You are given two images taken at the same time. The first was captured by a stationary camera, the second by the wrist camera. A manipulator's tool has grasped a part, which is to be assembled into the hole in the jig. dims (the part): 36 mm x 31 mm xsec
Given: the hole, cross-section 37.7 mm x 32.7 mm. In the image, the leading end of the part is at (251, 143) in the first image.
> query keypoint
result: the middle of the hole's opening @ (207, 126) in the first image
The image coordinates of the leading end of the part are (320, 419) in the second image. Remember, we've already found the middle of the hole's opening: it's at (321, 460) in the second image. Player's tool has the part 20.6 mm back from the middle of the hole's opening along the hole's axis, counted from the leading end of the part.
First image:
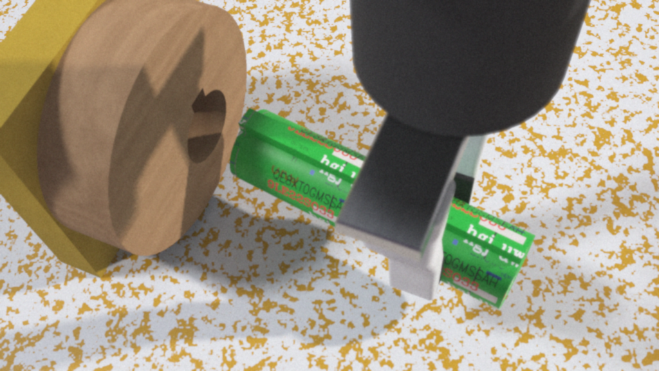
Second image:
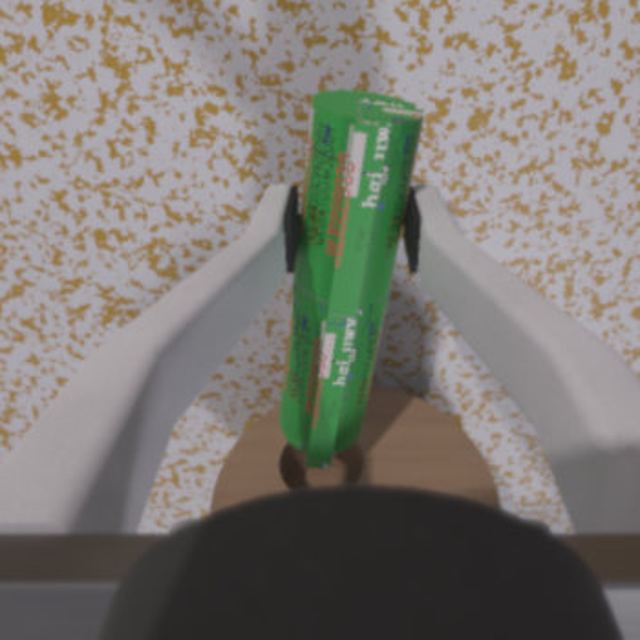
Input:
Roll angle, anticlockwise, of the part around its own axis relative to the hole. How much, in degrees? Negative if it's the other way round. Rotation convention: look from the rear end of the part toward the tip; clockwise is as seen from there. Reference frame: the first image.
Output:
0

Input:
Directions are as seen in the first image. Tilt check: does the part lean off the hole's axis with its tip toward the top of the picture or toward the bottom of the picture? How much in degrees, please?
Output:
7° up

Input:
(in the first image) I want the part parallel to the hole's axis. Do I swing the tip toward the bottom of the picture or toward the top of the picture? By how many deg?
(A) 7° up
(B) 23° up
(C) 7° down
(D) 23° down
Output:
C

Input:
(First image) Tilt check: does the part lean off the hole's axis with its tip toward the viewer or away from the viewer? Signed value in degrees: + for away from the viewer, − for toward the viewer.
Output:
3

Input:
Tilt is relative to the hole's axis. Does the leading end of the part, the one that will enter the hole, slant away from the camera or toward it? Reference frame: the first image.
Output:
away

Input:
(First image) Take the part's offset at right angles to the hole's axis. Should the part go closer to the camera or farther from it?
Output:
Closer
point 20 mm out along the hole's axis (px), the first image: (249, 140)
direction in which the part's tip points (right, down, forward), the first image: [-0.86, -0.42, 0.30]
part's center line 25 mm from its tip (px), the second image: (328, 367)
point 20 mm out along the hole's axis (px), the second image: (320, 423)
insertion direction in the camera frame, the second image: [0.00, 0.90, 0.43]
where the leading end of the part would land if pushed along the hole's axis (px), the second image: (321, 457)
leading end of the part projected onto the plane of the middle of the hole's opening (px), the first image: (208, 128)
